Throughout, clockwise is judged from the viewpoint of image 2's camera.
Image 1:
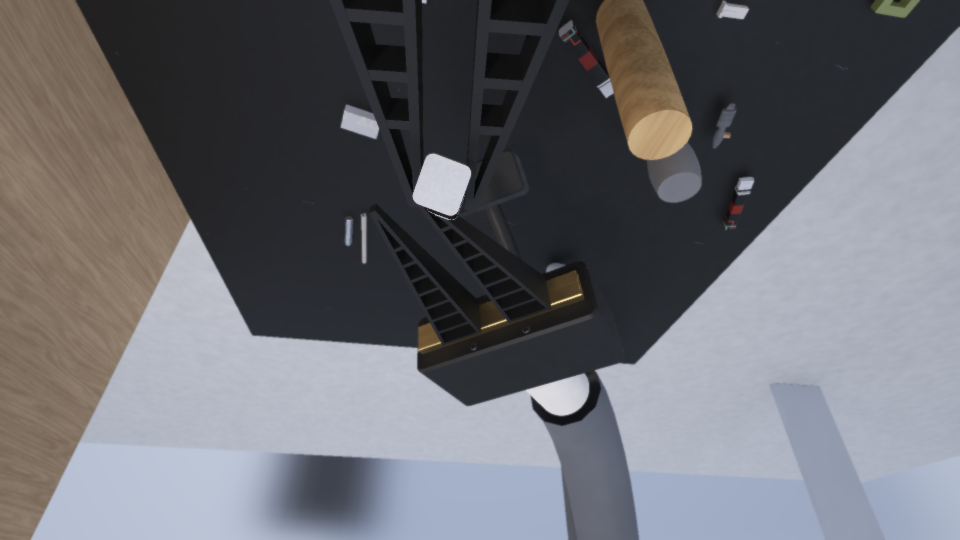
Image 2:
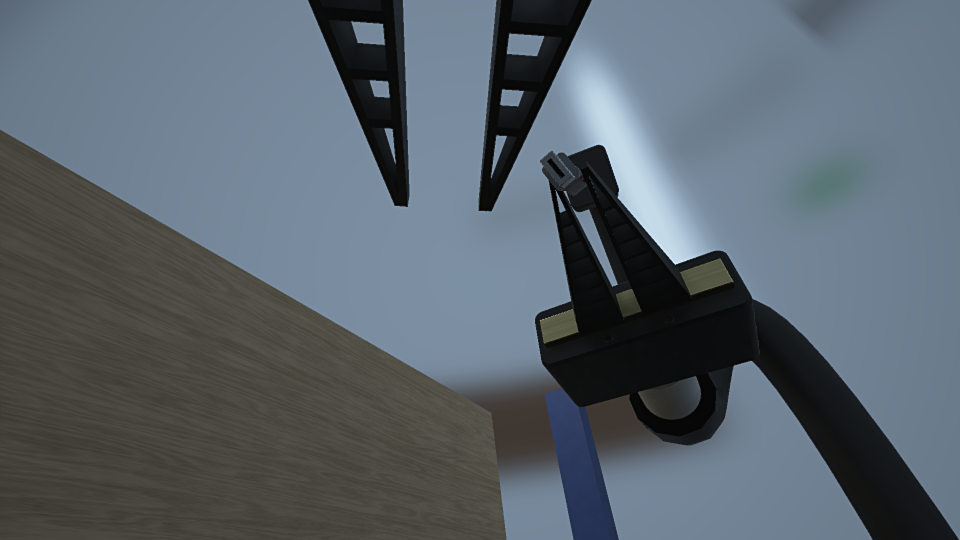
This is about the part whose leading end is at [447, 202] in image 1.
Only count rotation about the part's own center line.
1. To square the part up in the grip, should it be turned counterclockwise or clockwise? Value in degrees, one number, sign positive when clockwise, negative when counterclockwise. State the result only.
17

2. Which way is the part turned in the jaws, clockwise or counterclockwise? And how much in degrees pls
Counterclockwise, 17°
